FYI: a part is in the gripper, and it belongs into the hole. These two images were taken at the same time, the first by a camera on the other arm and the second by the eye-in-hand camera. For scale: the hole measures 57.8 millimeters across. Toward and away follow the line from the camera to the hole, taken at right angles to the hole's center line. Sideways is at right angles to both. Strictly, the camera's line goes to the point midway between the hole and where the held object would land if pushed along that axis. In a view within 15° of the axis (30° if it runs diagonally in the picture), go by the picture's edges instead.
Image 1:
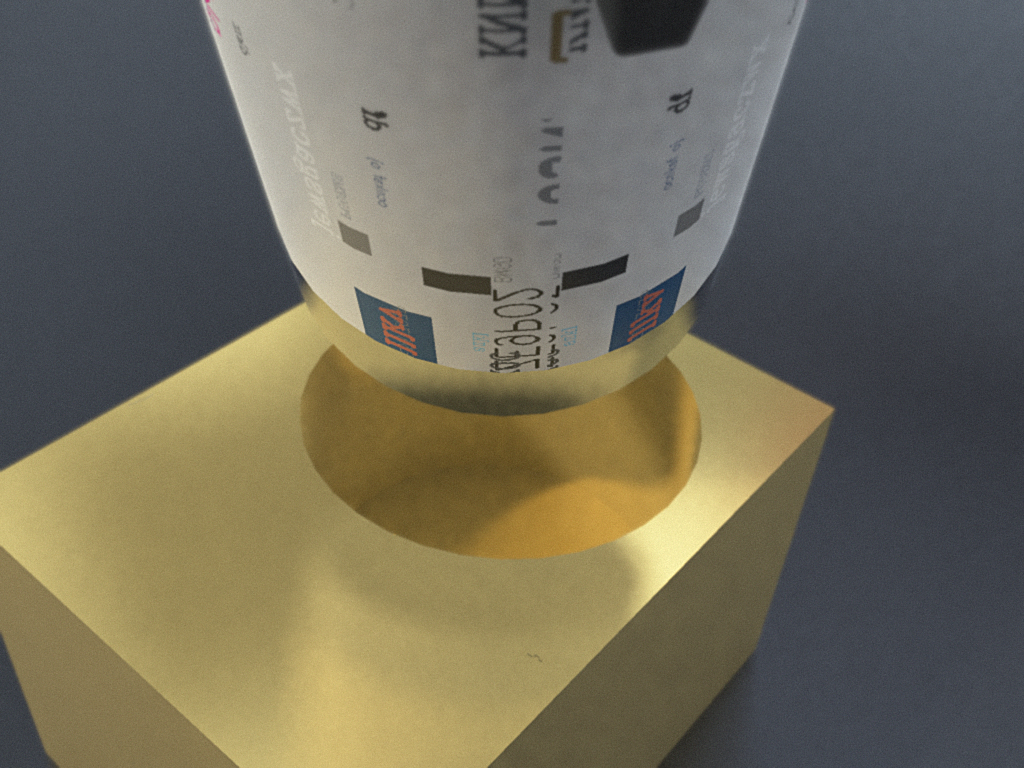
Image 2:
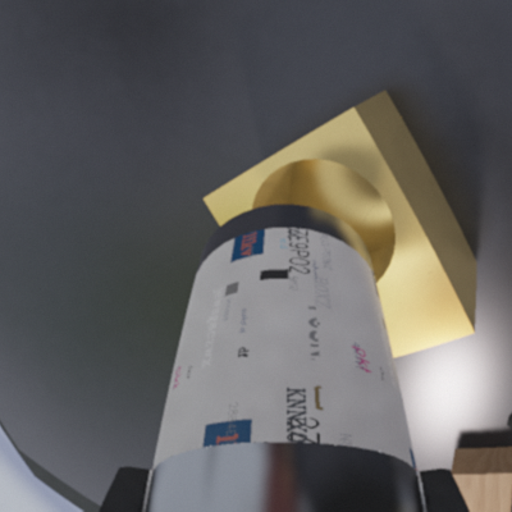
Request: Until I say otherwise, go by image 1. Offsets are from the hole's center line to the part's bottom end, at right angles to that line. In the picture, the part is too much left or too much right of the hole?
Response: Too much left
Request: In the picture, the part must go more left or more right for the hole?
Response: More right
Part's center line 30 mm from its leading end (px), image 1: (505, 66)
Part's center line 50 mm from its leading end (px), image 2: (284, 409)
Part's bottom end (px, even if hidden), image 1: (506, 227)
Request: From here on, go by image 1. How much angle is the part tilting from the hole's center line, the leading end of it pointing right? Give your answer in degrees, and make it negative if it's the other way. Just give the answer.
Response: 2
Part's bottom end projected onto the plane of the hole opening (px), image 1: (493, 402)
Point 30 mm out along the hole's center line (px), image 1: (515, 229)
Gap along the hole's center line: 0.0299 m
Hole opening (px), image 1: (502, 406)
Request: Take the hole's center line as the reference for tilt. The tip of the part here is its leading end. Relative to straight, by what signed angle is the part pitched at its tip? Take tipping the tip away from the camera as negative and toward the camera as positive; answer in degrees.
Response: -25°
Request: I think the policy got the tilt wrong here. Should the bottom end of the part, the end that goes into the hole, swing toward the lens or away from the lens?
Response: toward
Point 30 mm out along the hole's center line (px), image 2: (288, 271)
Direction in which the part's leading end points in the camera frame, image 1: [0.00, 0.43, 0.90]
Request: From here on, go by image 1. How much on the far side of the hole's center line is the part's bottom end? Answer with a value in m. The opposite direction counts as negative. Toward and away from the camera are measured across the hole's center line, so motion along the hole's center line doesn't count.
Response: 0.0007
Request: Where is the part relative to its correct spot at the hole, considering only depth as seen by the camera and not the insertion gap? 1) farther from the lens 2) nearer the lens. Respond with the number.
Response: 1
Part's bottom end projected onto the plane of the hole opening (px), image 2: (316, 235)
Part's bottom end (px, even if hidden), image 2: (285, 273)
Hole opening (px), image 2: (319, 233)
